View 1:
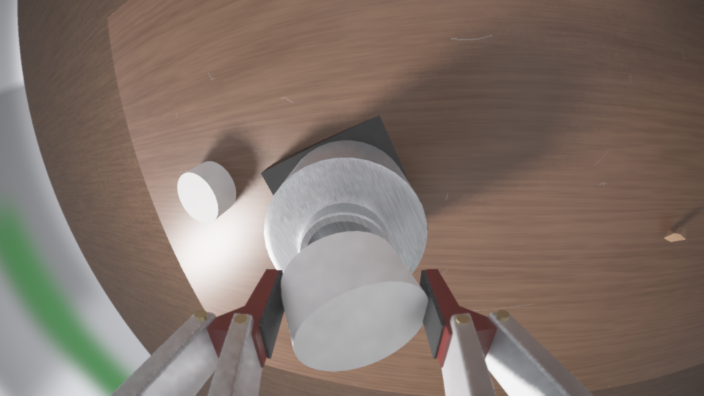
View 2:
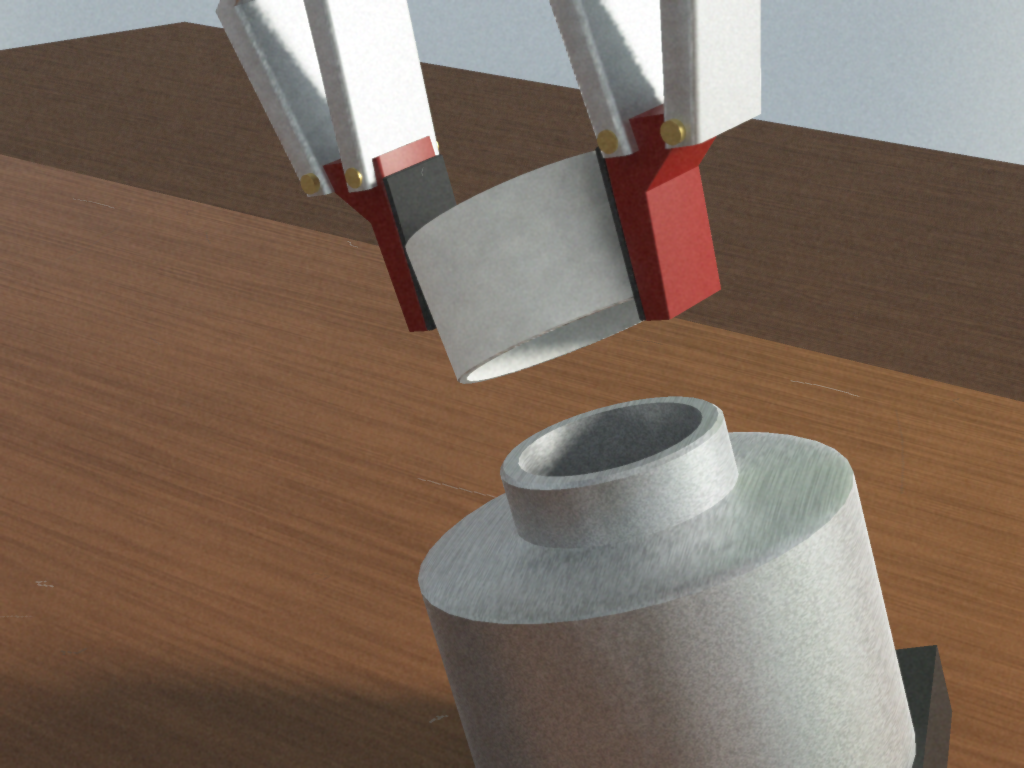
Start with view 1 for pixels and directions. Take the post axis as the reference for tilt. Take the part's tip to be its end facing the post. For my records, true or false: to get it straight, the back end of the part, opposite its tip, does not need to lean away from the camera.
True
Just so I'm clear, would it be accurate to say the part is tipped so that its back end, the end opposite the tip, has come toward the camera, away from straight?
No
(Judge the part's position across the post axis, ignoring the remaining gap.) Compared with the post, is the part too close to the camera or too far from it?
Too close
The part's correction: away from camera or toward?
Away from the camera.
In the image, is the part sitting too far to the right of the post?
No
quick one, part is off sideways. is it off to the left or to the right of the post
to the left
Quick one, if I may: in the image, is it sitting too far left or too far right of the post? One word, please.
left
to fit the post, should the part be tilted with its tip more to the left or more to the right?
right
